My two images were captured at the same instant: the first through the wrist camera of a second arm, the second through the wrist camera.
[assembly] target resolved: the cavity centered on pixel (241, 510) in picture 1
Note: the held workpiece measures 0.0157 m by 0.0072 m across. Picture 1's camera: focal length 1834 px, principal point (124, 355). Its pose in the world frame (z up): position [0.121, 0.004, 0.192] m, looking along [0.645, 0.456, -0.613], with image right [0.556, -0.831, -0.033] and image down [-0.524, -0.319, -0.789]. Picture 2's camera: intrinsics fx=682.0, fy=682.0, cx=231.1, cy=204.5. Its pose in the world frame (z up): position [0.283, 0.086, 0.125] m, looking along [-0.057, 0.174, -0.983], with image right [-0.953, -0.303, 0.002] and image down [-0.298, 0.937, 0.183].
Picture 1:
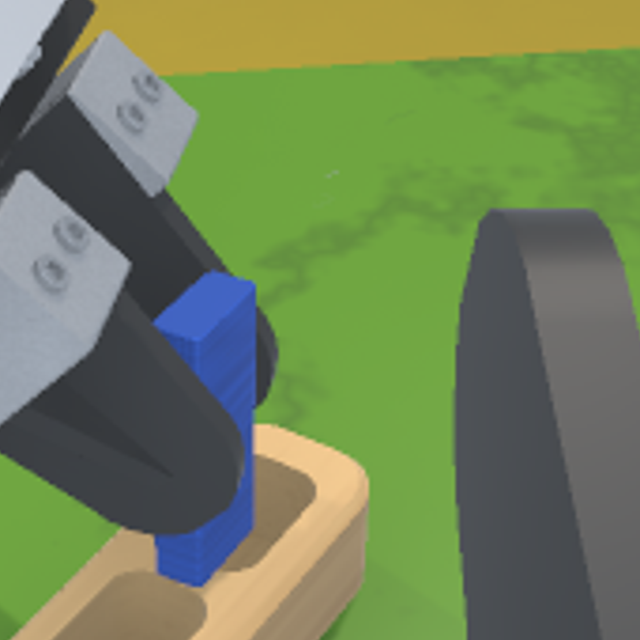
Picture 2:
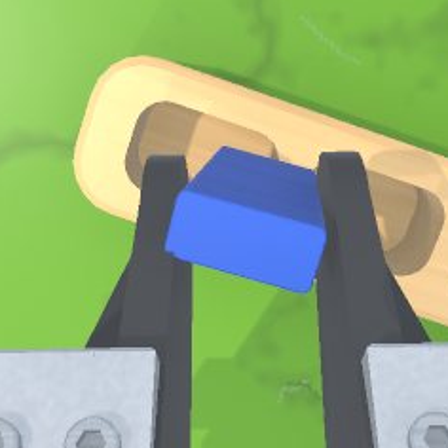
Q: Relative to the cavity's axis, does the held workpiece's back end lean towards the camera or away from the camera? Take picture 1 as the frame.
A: away
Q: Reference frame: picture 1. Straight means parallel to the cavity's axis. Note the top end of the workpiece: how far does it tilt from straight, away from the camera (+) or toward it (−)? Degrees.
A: 6°
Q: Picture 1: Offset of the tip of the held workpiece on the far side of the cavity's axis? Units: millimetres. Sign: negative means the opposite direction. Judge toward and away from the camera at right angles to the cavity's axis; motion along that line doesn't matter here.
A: -8.7
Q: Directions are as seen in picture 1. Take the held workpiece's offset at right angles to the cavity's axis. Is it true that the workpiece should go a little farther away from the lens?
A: Yes
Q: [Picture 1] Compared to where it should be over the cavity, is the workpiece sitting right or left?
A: left
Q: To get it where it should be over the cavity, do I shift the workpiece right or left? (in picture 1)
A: right
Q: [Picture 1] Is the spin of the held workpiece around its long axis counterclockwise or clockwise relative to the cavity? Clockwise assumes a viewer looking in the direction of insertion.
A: counterclockwise
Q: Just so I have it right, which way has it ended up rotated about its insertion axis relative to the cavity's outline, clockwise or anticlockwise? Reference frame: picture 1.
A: Anticlockwise
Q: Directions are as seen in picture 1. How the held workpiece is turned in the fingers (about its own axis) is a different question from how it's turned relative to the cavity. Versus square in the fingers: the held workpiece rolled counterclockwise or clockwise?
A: clockwise
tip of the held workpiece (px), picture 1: (205, 549)
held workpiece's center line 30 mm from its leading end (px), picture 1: (204, 360)
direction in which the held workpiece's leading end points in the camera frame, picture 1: [0.03, 0.85, 0.53]
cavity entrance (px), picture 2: (201, 162)
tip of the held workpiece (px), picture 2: (262, 179)
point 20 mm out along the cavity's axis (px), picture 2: (195, 180)
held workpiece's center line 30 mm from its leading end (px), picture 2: (250, 224)
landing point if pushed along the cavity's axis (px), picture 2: (262, 178)
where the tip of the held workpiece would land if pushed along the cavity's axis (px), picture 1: (205, 554)
